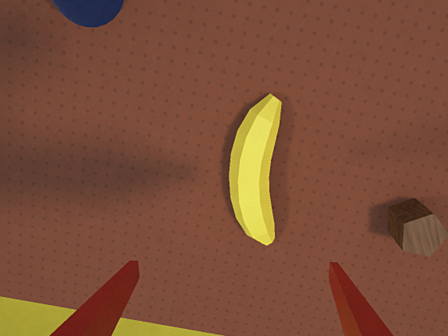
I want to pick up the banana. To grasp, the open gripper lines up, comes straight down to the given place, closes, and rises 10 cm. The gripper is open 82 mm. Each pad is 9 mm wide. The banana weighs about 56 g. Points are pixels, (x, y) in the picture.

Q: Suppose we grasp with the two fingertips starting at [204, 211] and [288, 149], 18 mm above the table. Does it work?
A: No.
